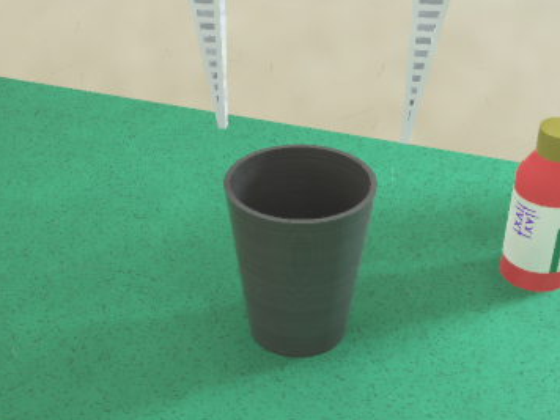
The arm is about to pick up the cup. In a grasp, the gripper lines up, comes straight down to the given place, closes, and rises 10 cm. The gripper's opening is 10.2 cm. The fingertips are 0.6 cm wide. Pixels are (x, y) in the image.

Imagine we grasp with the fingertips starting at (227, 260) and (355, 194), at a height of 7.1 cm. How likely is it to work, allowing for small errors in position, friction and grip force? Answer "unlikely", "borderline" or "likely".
likely
